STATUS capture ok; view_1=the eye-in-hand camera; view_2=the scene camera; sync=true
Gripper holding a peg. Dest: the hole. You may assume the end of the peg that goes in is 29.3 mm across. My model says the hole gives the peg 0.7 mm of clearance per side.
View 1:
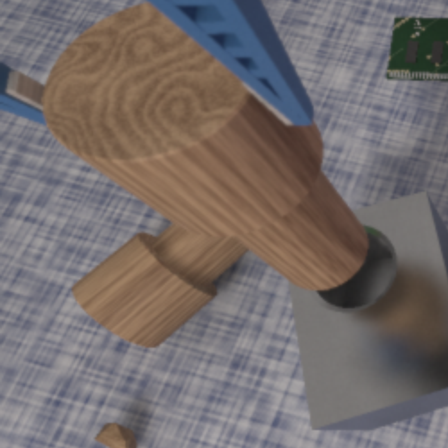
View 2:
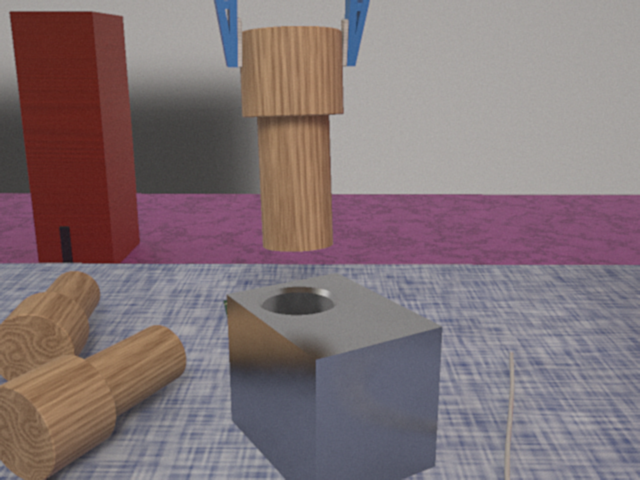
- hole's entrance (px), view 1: (350, 267)
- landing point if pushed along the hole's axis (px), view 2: (298, 300)
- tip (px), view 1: (323, 249)
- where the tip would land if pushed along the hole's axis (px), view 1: (350, 269)
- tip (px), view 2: (298, 244)
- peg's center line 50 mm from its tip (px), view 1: (246, 169)
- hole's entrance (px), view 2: (298, 300)
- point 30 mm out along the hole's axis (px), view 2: (297, 232)
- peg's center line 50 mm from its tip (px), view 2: (293, 122)
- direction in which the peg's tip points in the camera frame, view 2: [0.03, 0.98, 0.18]

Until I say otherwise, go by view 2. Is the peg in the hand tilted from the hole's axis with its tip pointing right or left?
right

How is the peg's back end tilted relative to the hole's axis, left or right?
left
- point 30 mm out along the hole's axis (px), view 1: (318, 241)
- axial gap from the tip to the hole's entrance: 25.0 mm

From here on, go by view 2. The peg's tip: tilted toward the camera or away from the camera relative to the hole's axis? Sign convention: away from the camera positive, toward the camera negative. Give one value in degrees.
-6

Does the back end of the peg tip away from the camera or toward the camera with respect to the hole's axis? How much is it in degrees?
away, 6°
